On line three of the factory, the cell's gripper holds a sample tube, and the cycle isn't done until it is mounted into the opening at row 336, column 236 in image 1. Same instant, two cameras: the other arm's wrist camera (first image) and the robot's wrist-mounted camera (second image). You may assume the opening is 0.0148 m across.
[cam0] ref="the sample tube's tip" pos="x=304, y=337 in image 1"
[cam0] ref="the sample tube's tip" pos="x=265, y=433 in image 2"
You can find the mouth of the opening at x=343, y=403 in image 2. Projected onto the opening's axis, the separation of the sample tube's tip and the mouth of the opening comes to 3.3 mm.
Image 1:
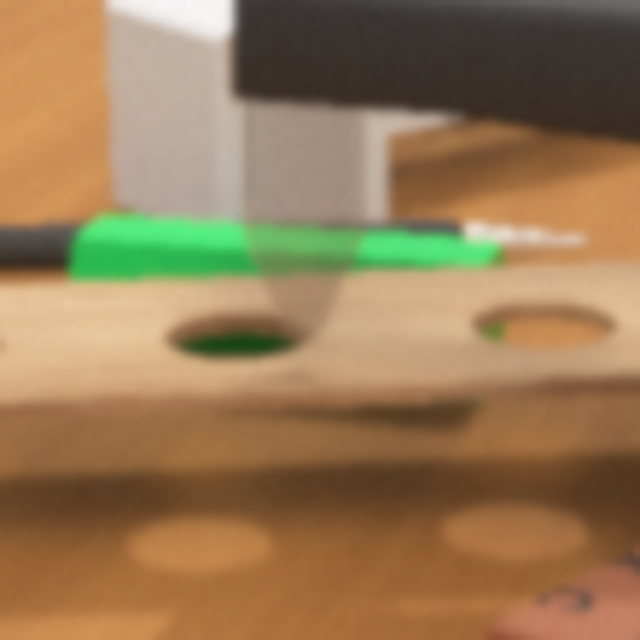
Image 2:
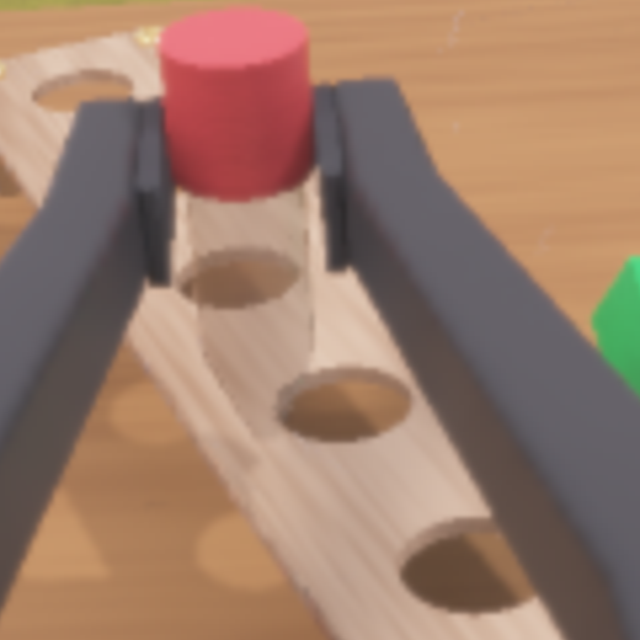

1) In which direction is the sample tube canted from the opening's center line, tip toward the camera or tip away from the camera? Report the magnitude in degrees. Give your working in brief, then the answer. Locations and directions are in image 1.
Tip at x=304, y=337
20 mm back along its center line: x=303, y=131
If it were straight, that would be at x=303, y=132
The difference has a component of 0.8 px away from the camera
At about 2.75 px/mm, that's 0.8 / 2.75 = 0.3 mm
Its top leans asin(0.3 / 20) = 1° that way, so its tip points toward the camera
Answer: Toward, 1 degree
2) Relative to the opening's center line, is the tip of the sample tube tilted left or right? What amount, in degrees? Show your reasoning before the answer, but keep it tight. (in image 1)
Tip at x=304, y=337
20 mm back along its center line: x=303, y=131
If it were straight, that would be at x=303, y=132
The difference has a component of 0.3 px right
At about 10.77 px/mm, that's 0.3 / 10.77 = 0.0 mm
Its top leans asin(0.0 / 20) = 0° that way
Answer: 0 degrees
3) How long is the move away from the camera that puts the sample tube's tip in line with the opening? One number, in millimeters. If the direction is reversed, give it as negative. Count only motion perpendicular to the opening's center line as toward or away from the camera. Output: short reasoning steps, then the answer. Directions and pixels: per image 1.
Image 1: tip at x=304, y=337, opening at x=236, y=336
Image 2: tip at x=265, y=433, opening at x=343, y=403
Let g be the gap along the axis, d the offset away from image 1's camera, and s the offset to the right in image 1
s ≈ 6.6 mm
In image 1 it looks -0.3 mm out along the axis: 0.95 g + 0.32 d = -0.3
In image 2 it looks -8.0 mm across the axis (right is positive): 0.95 d + 0.3 s = -8.0
Solving: g = 3.2 mm, d = -10.5 mm
Answer: 10.5
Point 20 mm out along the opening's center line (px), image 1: x=233, y=139
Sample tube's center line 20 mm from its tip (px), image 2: x=250, y=258
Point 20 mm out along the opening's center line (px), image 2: x=330, y=235
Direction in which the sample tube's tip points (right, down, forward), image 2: [0.04, 0.84, 0.55]
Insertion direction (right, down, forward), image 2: [0.06, 0.83, 0.55]
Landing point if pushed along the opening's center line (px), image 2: x=268, y=460
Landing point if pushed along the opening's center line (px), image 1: x=304, y=369
